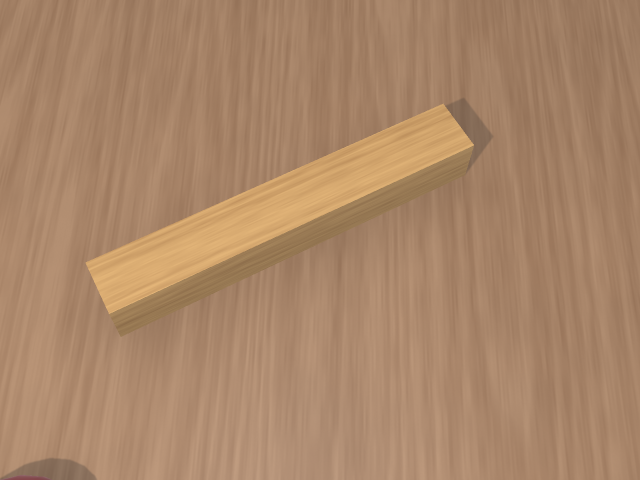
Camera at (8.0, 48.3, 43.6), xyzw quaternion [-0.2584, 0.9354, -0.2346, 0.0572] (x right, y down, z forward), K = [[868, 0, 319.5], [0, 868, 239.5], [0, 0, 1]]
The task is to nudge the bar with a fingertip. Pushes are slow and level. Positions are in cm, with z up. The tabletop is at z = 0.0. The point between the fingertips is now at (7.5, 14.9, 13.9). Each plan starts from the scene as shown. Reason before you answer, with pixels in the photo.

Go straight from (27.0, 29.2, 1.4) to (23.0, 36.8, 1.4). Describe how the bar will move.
Center of mass: (288, 215)
Path: (193, 181) to (173, 320)
Looking along the push, its line passes 5.5 cm right of the center of mass.
Pushing on the right turns it counterclockwise.
Answer: It slides, and turns counterclockwise by about 25° (seen from above).

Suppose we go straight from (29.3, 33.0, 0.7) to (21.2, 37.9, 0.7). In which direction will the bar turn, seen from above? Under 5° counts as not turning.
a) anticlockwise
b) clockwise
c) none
Center of mass: (288, 215)
Path: (122, 218) to (192, 359)
Looking along the push, its line passes 8.1 cm right of the center of mass.
Pushing on the right turns it counterclockwise.
Answer: a

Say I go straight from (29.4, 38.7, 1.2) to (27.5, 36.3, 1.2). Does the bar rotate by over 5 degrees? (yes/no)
Center of mass: (288, 215)
Path: (55, 293) to (112, 275)
Looking along the push, its line passes 0.1 cm left of the center of mass.
That leaves almost no lever to turn it.
Answer: no
